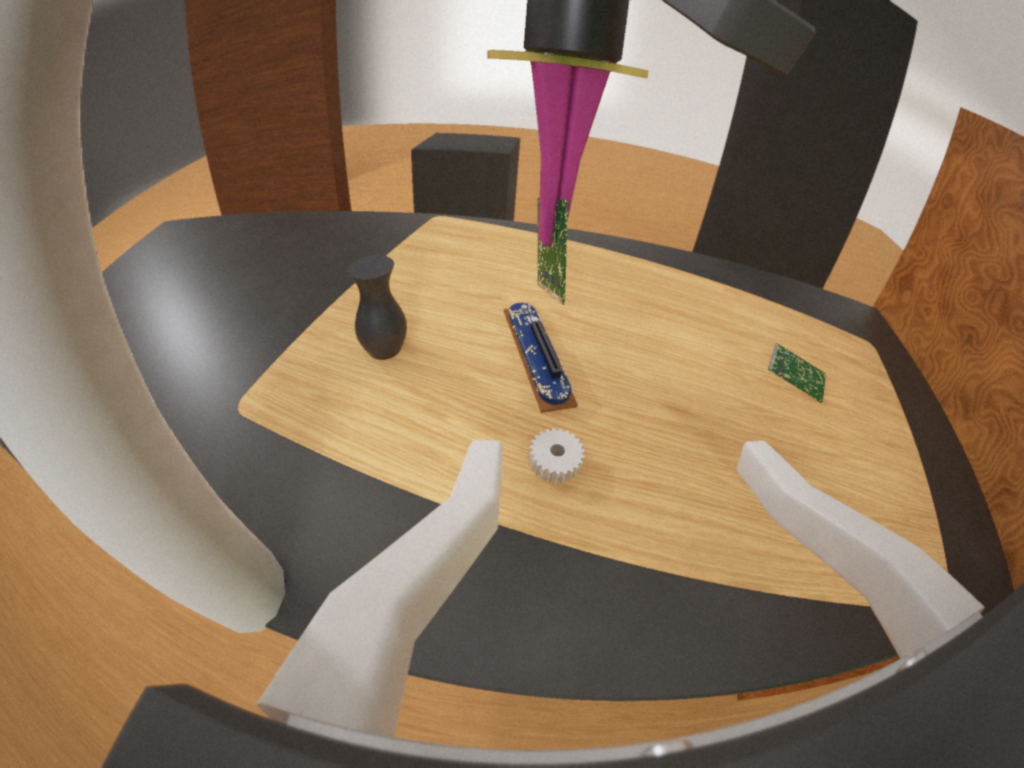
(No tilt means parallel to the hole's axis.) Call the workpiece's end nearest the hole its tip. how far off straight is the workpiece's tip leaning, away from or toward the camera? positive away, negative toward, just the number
-18°
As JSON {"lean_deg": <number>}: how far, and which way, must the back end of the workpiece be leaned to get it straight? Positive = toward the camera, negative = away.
{"lean_deg": 18}
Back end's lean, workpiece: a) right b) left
b
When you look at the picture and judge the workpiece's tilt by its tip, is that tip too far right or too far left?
The tip is too far right.
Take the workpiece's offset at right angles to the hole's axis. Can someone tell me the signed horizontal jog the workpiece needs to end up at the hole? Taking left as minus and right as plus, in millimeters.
+3 mm
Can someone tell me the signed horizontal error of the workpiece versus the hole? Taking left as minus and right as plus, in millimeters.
-3 mm
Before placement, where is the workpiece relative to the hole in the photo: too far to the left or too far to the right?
It's too far to the left.
